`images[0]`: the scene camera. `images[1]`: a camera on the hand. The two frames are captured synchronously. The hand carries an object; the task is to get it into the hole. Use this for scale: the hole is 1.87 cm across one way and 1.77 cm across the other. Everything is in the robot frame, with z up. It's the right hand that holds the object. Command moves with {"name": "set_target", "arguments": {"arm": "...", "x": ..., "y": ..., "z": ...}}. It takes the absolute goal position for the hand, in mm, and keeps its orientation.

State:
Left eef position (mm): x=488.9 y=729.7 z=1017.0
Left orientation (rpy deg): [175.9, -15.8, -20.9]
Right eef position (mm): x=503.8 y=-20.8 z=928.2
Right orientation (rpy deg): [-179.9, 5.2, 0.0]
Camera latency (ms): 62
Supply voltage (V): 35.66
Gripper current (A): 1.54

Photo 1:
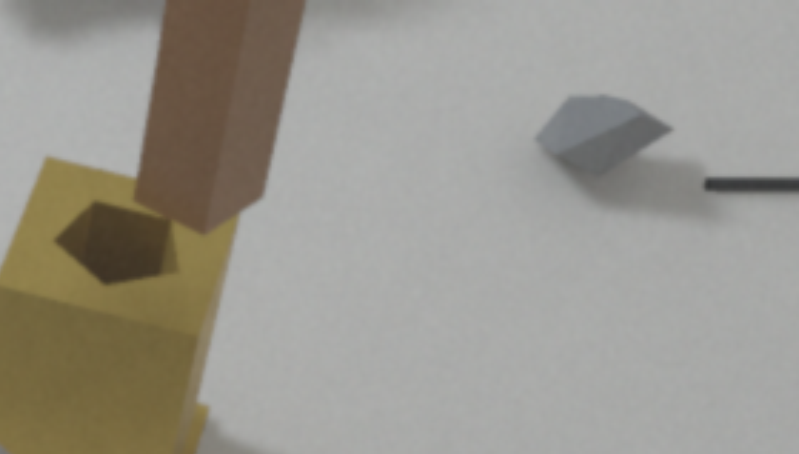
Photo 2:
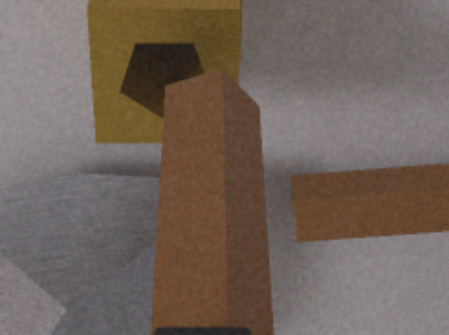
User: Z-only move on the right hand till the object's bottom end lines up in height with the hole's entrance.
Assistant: {"name": "set_target", "arguments": {"arm": "right", "x": 503.8, "y": -20.8, "z": 915.1}}
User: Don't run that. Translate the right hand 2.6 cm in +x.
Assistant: {"name": "set_target", "arguments": {"arm": "right", "x": 529.8, "y": -20.8, "z": 928.2}}
